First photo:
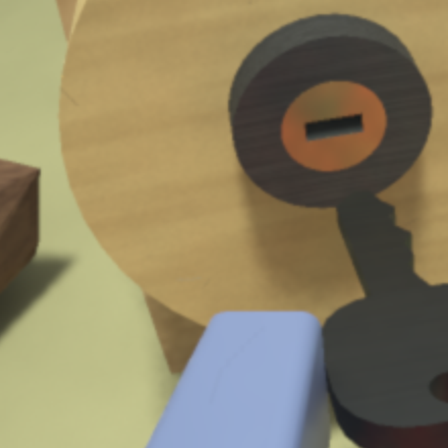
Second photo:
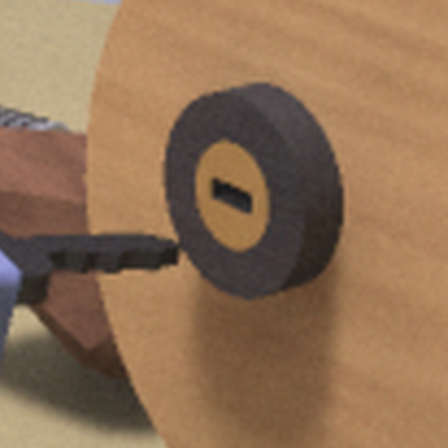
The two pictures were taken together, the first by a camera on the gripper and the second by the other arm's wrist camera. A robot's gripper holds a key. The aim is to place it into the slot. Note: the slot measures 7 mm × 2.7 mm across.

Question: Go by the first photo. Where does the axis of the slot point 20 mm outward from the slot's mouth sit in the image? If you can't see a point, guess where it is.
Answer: [368, 229]

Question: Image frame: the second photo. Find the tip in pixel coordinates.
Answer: [174, 251]

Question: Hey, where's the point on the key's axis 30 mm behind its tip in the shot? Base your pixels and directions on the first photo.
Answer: [430, 350]

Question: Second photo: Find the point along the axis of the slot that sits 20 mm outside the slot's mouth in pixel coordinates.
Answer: [95, 230]

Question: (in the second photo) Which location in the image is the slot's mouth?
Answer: [231, 195]

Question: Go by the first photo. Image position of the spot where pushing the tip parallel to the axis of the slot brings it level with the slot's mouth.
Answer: [345, 156]

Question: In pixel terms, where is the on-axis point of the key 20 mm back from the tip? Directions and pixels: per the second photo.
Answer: [38, 257]

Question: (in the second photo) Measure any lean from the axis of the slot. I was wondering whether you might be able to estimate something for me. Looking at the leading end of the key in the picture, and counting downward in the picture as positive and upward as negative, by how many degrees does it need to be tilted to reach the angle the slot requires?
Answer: -9°

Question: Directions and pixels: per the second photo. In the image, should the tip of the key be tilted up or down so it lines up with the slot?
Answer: up

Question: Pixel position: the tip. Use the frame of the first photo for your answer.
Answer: [360, 200]

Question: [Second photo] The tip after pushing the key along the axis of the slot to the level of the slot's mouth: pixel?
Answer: [235, 235]

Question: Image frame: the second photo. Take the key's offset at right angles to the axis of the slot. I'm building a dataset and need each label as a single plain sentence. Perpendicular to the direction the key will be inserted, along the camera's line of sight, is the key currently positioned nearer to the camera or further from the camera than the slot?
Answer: It is positioned further from the camera.

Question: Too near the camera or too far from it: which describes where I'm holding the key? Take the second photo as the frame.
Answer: Too far from it.

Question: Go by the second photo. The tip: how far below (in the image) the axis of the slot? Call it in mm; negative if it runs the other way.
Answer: +4.5

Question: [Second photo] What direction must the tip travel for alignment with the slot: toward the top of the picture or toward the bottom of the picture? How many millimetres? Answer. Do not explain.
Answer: up, 4.5 mm

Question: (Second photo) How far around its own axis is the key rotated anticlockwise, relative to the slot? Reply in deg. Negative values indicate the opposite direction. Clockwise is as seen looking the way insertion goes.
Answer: -2

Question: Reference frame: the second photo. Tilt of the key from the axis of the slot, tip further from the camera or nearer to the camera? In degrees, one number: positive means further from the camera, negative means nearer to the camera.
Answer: +6

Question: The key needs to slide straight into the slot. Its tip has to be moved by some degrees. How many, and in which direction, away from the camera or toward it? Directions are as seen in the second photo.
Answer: 6 degrees, toward the camera.

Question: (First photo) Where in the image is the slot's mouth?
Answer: [334, 127]

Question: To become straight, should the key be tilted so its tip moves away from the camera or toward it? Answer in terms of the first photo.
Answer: It should be tilted so its tip moves toward the camera.
